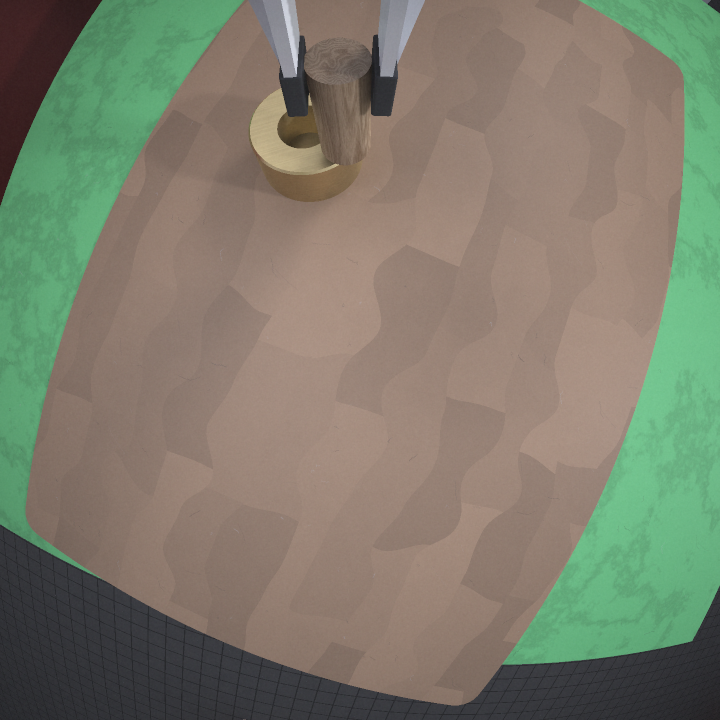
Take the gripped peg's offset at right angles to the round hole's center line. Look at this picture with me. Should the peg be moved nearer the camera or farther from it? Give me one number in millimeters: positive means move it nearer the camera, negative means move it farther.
-18 mm
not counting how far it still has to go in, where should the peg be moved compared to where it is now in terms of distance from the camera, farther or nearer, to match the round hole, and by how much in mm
farther, 18 mm
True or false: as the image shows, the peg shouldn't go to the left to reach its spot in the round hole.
False
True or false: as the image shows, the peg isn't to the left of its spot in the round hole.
True
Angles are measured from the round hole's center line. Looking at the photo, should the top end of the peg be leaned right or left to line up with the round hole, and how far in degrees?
Right, 2°
